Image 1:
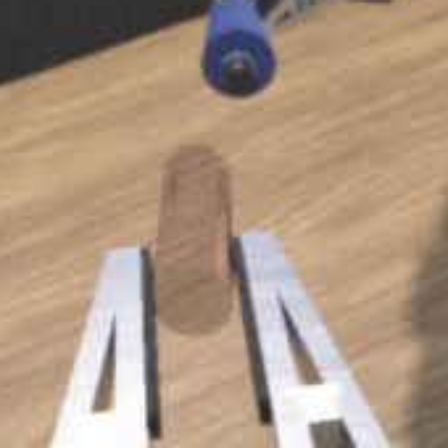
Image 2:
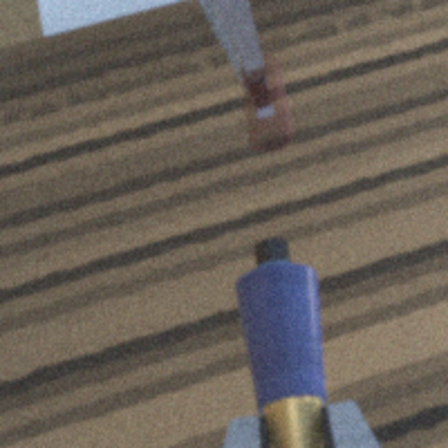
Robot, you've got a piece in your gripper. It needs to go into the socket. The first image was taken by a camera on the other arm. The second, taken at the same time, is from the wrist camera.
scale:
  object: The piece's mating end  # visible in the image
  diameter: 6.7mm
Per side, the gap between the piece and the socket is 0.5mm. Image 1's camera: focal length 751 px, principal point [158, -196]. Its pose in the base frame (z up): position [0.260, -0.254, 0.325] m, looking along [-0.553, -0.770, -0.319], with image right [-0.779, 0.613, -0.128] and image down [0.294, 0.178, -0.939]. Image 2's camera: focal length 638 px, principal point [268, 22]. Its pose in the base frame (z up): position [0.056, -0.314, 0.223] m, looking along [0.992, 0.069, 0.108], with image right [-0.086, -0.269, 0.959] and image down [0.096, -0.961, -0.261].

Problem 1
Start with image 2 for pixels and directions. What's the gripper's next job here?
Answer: Move the piece 3 mm right and 7 mm farther from the camera. Then push it straight in.
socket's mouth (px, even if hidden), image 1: [197, 173]
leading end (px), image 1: [240, 83]
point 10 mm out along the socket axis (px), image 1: [199, 134]
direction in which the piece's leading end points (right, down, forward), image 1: [-0.05, 0.19, -0.98]
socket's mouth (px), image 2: [271, 141]
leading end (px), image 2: [271, 245]
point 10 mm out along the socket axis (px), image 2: [276, 178]
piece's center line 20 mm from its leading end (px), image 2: [285, 356]
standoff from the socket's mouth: 29 mm
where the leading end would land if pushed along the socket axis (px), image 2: [255, 124]
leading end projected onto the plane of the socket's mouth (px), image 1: [245, 186]
